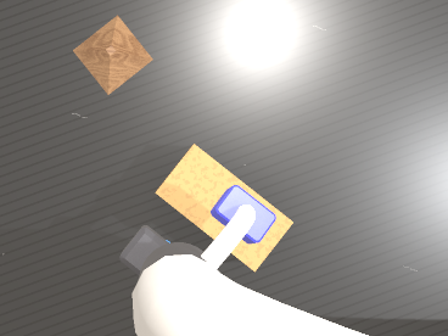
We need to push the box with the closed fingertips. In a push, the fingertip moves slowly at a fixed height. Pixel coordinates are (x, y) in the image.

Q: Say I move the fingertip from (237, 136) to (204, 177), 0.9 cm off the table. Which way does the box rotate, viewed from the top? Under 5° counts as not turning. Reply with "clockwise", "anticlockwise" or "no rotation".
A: anticlockwise
